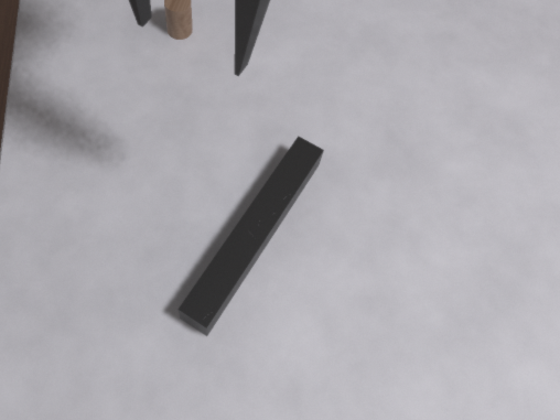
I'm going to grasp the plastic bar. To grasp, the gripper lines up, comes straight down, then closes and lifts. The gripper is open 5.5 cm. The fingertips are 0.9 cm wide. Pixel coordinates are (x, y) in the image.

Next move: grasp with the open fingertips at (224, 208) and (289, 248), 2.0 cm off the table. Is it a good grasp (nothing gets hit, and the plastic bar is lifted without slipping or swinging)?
Yes
